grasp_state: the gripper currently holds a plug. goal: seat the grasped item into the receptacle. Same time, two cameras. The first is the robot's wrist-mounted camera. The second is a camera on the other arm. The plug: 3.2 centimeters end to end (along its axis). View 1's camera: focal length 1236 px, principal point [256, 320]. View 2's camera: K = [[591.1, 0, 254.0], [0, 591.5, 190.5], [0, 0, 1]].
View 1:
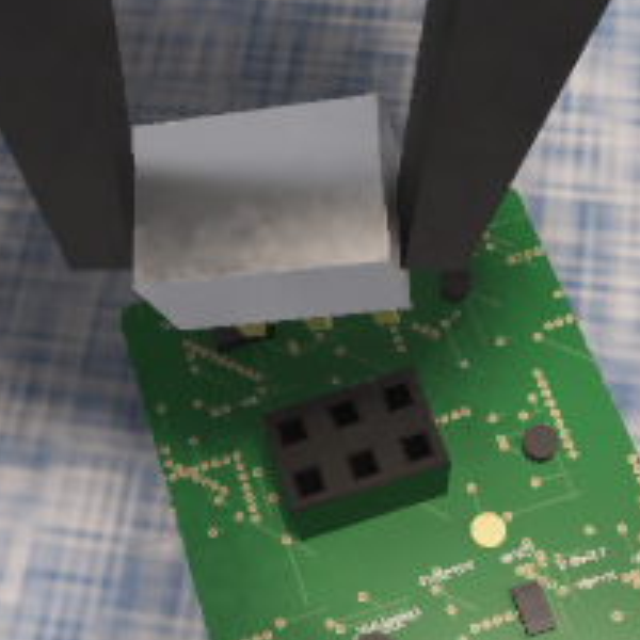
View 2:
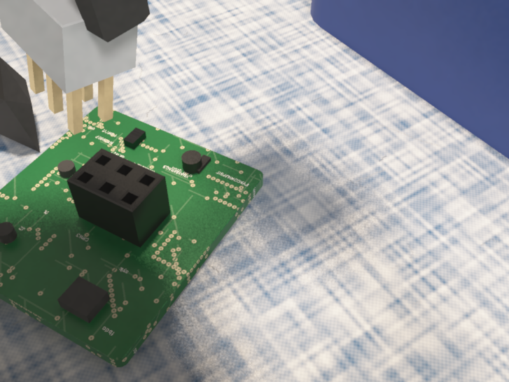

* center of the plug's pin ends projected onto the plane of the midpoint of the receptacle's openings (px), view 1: [333, 386]
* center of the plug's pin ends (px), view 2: [71, 103]
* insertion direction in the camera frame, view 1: [0.11, 0.40, 0.91]
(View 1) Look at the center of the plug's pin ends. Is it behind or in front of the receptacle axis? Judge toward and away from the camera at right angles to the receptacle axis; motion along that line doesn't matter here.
behind
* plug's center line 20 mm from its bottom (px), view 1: [282, 231]
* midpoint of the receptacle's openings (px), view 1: [354, 437]
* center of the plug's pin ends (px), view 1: [319, 288]
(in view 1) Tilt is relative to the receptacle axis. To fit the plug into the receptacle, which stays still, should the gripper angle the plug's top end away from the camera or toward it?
Angle the top end 6 degrees away from the camera.
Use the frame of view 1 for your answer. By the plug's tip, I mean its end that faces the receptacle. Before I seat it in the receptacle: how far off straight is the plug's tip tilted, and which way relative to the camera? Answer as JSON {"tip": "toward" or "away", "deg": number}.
{"tip": "away", "deg": 6}
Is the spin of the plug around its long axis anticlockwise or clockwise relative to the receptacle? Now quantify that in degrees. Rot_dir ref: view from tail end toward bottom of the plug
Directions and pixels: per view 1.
clockwise, 17 degrees
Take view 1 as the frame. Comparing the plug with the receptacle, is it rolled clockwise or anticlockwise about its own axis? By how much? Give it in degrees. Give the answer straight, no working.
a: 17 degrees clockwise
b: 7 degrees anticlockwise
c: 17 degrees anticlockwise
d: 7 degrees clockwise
a
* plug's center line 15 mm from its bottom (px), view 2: [68, 51]
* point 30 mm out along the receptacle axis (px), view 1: [345, 359]
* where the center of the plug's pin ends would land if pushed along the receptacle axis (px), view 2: [98, 196]
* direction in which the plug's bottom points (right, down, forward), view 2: [-0.19, 0.64, 0.74]
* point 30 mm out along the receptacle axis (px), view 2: [95, 95]
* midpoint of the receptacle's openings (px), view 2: [115, 177]
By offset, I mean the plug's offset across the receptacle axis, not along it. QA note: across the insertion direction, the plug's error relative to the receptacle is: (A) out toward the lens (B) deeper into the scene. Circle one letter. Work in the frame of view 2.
A
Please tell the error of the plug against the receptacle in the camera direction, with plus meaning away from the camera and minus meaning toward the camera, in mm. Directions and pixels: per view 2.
-6 mm
